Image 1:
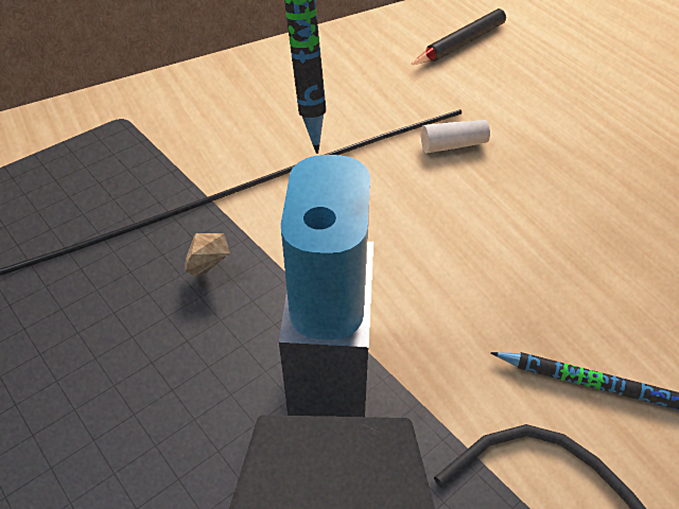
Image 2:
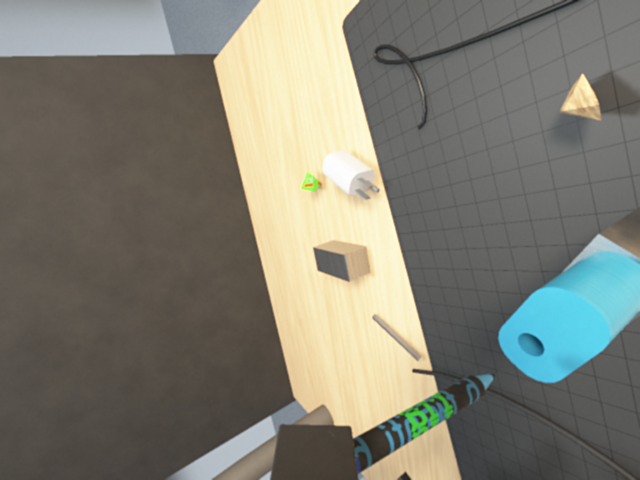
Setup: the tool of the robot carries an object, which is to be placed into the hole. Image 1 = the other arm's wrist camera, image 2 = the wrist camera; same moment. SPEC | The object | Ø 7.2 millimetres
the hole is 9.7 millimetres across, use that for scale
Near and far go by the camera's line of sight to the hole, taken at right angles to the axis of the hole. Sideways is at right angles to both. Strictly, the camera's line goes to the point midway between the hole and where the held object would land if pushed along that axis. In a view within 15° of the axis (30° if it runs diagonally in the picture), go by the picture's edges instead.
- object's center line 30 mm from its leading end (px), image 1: (304, 42)
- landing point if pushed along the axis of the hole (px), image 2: (530, 344)
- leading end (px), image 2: (494, 374)
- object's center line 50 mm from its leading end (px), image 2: (393, 433)
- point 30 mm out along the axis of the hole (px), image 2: (485, 382)
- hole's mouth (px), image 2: (530, 344)
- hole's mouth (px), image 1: (319, 218)
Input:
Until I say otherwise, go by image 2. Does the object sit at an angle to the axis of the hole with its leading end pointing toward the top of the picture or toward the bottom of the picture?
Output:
down
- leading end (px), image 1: (317, 153)
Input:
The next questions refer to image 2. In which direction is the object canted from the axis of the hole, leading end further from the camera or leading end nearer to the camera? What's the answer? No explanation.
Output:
further
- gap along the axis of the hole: 24.2 mm
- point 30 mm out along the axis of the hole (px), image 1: (316, 135)
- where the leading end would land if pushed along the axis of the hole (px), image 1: (319, 218)
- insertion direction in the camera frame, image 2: [0.83, -0.28, 0.48]
